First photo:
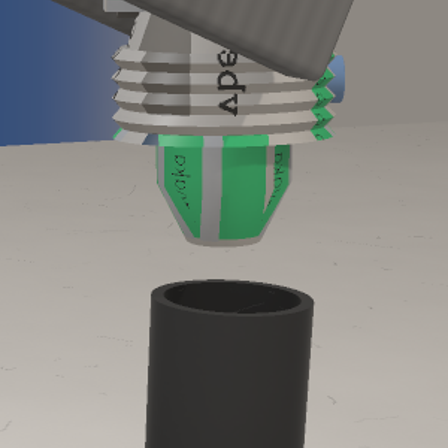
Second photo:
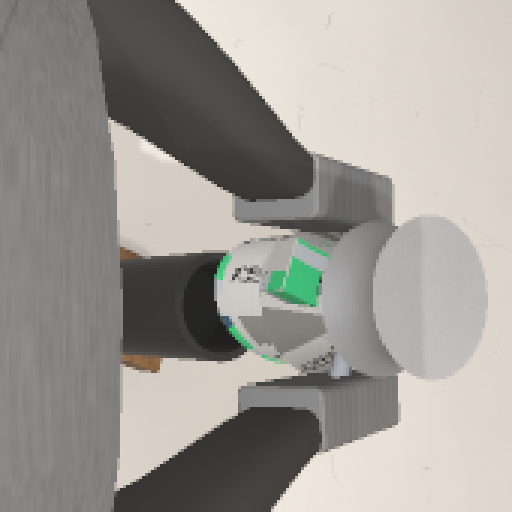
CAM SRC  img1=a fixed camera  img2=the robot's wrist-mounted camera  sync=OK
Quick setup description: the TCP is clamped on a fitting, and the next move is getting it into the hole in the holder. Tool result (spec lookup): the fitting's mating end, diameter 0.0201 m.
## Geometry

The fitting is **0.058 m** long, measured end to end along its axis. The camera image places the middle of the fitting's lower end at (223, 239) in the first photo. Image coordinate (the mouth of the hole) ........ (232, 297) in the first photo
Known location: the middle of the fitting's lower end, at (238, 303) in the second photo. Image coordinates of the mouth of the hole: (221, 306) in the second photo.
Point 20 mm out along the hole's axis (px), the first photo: (239, 165)
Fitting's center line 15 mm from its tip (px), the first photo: (223, 139)
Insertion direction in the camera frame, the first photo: [-0.04, 0.96, 0.28]
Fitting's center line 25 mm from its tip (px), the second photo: (310, 301)
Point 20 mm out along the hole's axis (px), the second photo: (277, 306)
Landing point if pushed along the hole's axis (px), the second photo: (215, 303)
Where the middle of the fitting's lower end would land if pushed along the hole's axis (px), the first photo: (220, 296)

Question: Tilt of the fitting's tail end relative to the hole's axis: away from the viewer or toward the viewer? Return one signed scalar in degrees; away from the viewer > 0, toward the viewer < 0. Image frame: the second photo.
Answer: -3

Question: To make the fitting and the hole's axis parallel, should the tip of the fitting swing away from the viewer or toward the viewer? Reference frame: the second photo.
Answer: Toward

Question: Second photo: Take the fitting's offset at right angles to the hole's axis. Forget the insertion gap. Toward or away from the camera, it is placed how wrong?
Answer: Too much toward the camera

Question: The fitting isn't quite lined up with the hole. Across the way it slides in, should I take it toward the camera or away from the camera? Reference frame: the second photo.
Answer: away

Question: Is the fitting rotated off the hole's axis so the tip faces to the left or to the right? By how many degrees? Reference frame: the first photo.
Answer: 3° right

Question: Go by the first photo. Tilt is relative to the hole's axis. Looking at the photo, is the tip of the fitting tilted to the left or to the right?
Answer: To the right.

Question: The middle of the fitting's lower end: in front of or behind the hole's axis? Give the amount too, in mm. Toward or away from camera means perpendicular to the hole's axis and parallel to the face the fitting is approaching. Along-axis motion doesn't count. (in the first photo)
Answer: 0.2 mm in front
